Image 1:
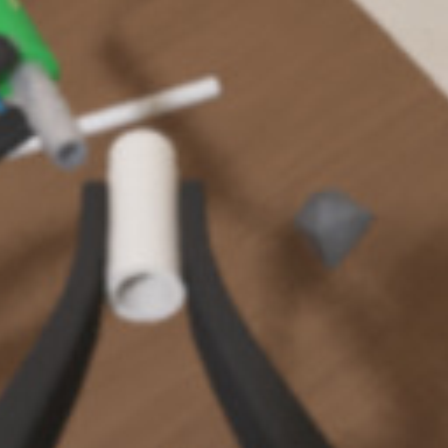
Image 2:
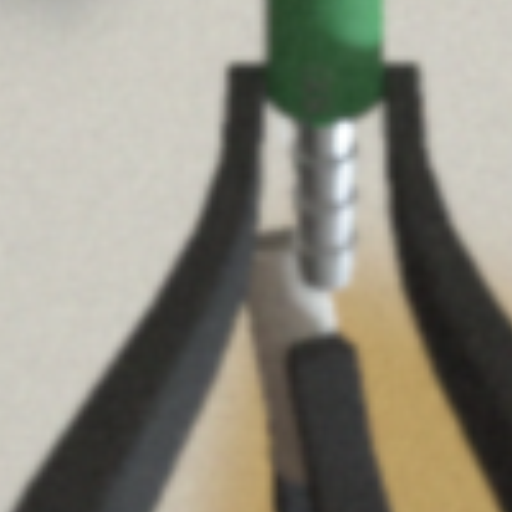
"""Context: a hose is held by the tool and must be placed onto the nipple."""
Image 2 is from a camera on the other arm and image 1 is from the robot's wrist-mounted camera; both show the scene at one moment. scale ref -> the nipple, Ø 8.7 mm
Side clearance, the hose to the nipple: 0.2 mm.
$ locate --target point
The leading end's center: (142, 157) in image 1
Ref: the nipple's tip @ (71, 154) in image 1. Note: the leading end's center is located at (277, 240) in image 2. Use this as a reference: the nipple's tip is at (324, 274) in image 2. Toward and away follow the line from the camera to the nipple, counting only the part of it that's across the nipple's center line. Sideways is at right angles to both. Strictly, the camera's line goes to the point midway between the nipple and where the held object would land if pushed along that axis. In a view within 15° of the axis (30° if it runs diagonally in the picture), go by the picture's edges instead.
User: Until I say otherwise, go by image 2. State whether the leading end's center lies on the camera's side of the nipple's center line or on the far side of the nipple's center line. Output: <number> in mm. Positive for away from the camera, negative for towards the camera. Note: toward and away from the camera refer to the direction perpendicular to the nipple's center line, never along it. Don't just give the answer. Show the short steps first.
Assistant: Image 2: leading end at (277, 240), nipple at (324, 274)
Image 1: leading end at (142, 157), nipple at (71, 154)
Let g be the gap along the axis, d the offset away from image 2's camera, and s the offset to the right in image 2
s ≈ -6.4 mm
In image 2 it looks -4.8 mm out along the axis: 0.75 g - 0.66 d - 0.02 s = -4.8
In image 1 it looks 11.4 mm across the axis (right is positive): 1.0 d = 11.4
Solving: g = 3.5 mm, d = 11.4 mm
So: 11.4

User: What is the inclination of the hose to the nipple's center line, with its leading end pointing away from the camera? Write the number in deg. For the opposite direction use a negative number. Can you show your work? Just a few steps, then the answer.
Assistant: Leading end at (277, 240)
10 mm back along its center line: (288, 304)
If it were straight, that would be at (279, 292)
The difference has a component of 15.8 px towards the camera
At about 4.62 px/mm, that's 15.8 / 4.62 = 3.4 mm
Its back end leans asin(3.4 / 10) = 20° that way, so its leading end points away from the camera
So: 20

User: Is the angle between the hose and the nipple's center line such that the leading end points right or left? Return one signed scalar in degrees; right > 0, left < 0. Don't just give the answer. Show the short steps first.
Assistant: Leading end at (277, 240)
10 mm back along its center line: (288, 304)
If it were straight, that would be at (279, 292)
The difference has a component of 9.7 px right
At about 6.96 px/mm, that's 9.7 / 6.96 = 1.4 mm
Its back end leans asin(1.4 / 10) = 8° that way, so its leading end points left
So: -8
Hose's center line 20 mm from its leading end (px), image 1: (143, 226)
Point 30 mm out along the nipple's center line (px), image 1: (130, 256)
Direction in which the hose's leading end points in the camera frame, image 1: [-0.04, -0.52, 0.85]
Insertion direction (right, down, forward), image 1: [-0.41, -0.49, 0.77]
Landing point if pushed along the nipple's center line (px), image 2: (276, 221)
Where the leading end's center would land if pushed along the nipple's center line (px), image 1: (135, 147)

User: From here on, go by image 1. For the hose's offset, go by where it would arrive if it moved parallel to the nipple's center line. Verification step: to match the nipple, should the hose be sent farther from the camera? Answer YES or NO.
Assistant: NO

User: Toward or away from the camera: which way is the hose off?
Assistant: Away from the camera
